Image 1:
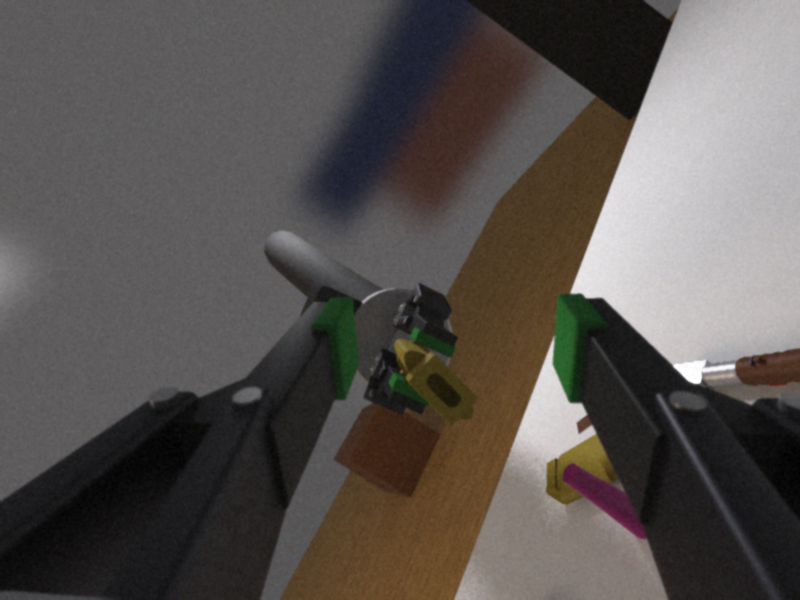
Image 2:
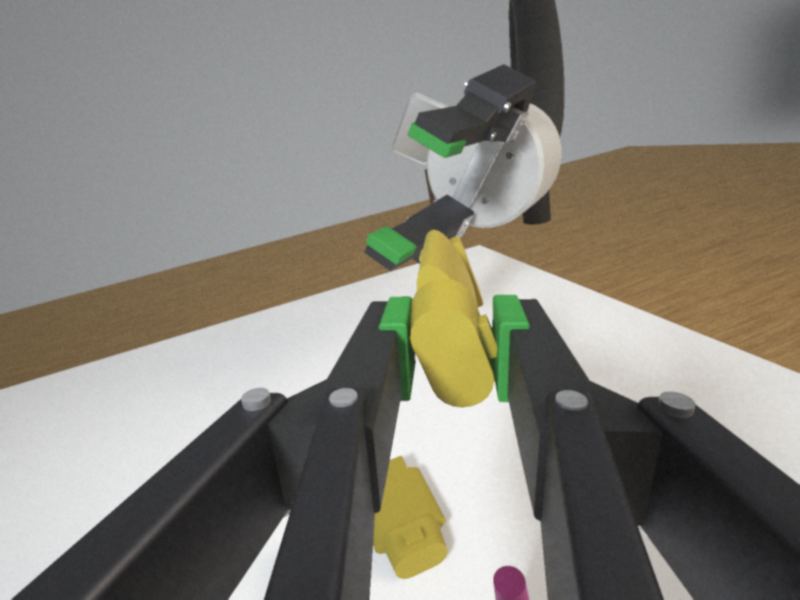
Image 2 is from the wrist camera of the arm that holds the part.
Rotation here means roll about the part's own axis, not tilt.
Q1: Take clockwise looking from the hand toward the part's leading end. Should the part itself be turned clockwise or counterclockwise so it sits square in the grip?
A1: clockwise
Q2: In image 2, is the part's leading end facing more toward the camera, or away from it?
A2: away
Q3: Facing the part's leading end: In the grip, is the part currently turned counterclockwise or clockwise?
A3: clockwise
